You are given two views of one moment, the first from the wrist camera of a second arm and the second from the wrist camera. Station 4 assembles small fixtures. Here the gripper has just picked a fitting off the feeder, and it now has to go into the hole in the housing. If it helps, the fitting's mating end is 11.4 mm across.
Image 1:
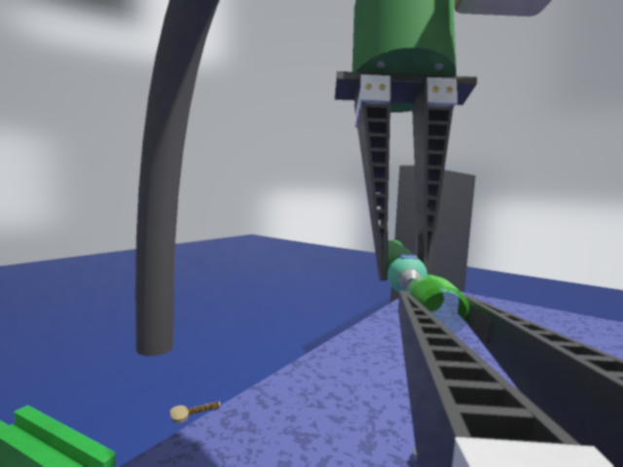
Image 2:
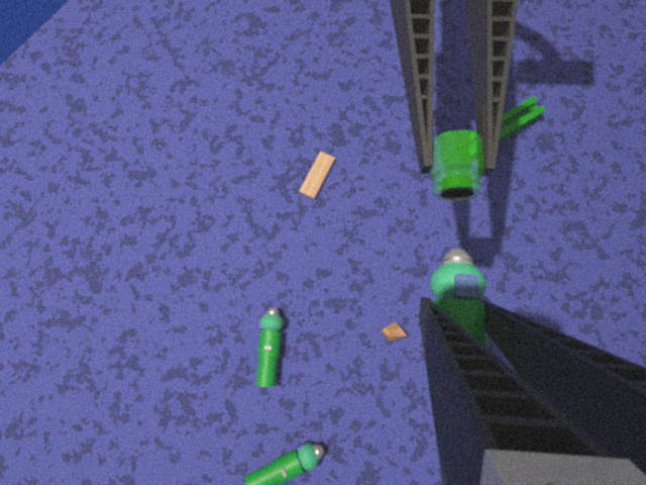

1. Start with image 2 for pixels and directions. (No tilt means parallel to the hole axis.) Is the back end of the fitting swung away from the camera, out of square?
No
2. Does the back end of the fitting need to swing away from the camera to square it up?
Yes
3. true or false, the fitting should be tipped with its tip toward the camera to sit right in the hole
true
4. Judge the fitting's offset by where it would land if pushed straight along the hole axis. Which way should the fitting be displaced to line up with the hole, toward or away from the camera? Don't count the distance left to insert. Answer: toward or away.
toward
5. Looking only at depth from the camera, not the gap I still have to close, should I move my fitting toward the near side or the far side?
Toward the near side.
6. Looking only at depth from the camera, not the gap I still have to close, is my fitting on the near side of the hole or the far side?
It's on the far side.
